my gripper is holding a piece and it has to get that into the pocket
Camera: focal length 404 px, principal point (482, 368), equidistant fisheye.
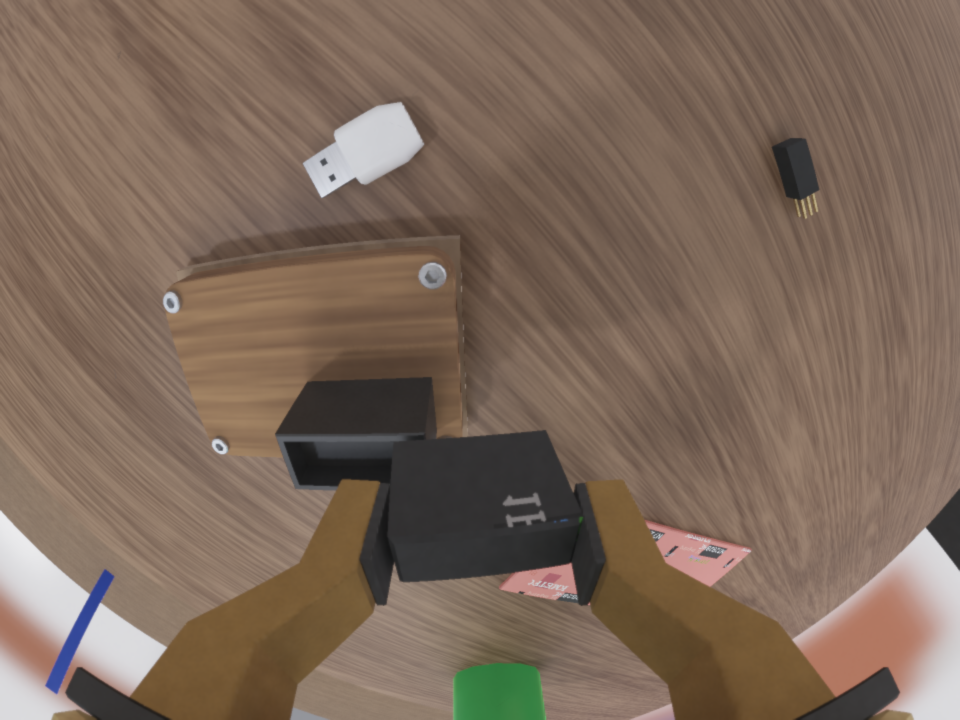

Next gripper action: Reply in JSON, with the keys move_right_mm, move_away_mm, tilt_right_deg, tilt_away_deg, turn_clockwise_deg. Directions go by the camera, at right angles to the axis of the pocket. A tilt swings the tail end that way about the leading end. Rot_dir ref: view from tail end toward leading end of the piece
{"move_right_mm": -27.0, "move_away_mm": 11.0, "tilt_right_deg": -5, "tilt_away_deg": 1, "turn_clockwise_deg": -1}
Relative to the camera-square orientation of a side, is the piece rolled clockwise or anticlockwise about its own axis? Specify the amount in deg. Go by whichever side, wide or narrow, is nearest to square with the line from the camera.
clockwise, 6.3 degrees
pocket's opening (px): (353, 465)
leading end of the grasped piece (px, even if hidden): (470, 458)
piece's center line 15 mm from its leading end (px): (479, 507)
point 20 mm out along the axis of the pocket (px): (334, 527)
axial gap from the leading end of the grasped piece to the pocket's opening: 3.4 mm
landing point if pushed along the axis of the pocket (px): (470, 448)
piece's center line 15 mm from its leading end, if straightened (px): (472, 507)
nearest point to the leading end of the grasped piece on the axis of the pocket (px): (350, 474)
